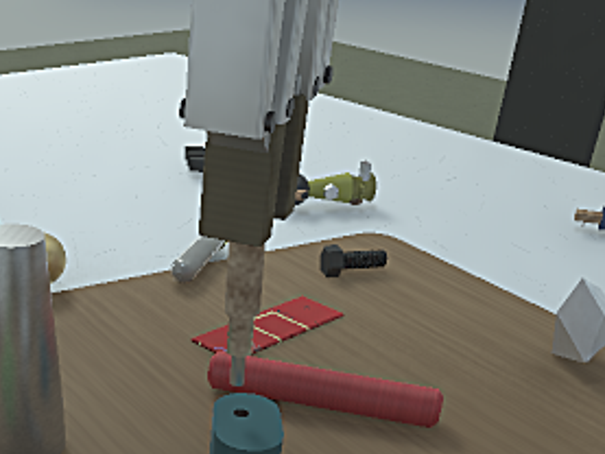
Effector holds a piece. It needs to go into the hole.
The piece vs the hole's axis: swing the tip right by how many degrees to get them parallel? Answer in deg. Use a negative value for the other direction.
-1.6
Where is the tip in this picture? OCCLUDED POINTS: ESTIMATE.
(237, 383)
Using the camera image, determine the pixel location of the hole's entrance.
(241, 413)
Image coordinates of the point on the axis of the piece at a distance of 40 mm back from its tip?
(246, 251)
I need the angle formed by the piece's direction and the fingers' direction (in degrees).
3.9°
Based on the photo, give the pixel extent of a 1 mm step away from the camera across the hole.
1.7
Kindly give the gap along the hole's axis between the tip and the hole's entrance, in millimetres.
10.1 mm
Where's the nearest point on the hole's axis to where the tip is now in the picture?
(244, 383)
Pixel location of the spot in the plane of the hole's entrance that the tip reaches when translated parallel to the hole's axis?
(234, 412)
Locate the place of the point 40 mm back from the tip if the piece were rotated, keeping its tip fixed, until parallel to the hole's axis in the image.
(250, 254)
